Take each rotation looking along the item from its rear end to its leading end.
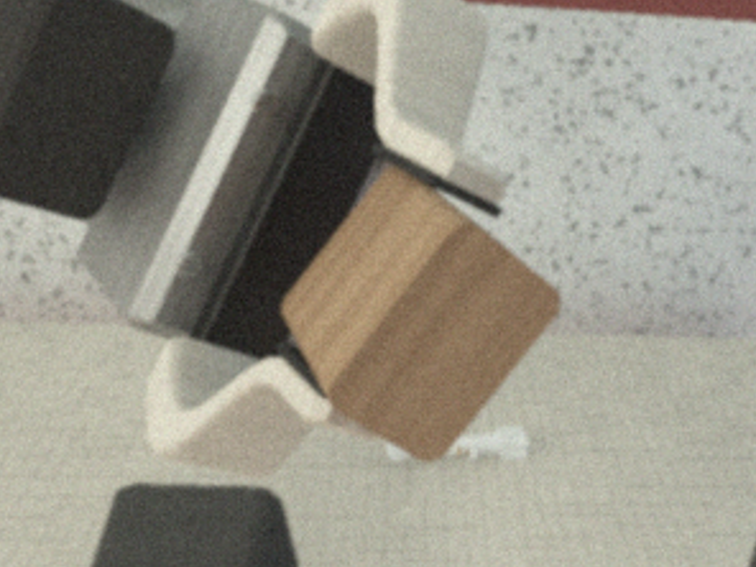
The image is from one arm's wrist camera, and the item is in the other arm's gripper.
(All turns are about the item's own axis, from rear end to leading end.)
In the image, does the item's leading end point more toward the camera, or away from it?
toward
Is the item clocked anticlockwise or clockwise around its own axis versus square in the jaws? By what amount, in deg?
11 deg anticlockwise
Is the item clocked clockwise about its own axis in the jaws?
no
